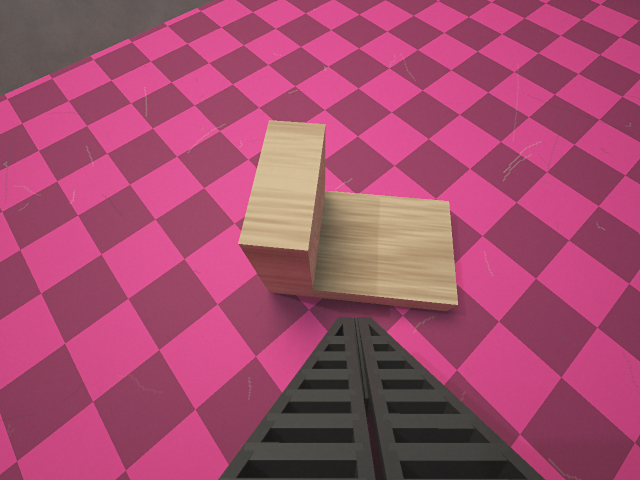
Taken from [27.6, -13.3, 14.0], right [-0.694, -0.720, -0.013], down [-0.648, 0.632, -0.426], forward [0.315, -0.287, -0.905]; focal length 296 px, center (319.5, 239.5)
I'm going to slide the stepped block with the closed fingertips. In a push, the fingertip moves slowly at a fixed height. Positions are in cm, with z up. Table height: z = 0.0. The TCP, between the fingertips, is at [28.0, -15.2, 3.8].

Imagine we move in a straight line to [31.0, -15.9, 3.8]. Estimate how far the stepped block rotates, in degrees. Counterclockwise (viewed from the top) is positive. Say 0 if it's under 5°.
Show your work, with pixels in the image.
The push goes from [353, 326] to [308, 252].
In the image, it goes mostly up.
The center of mass is at [331, 231]. Projected to the push's height, it's at [332, 210].
The push's line passes left of the center of mass.
Pushing up, left of the center of mass, turns it clockwise.
Answer: -11
